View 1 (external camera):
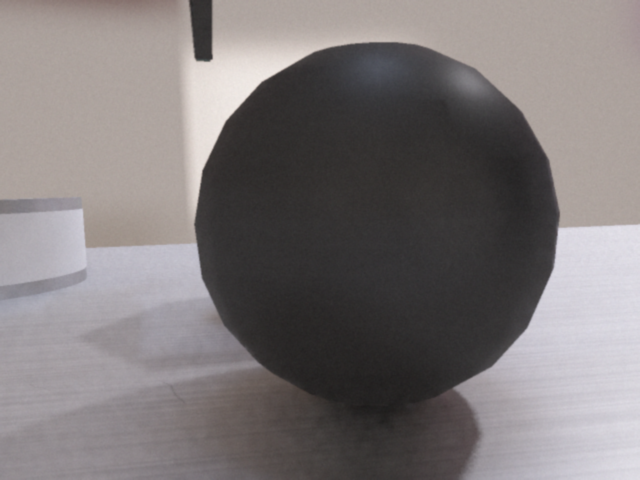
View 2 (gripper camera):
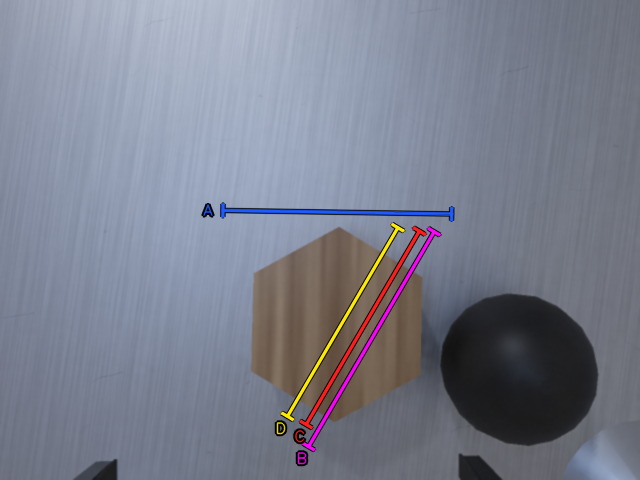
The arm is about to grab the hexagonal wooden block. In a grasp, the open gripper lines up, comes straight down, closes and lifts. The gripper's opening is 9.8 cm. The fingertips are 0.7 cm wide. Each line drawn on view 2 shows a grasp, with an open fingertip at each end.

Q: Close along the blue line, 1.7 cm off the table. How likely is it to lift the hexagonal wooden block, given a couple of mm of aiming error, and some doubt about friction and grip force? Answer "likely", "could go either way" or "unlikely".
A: unlikely
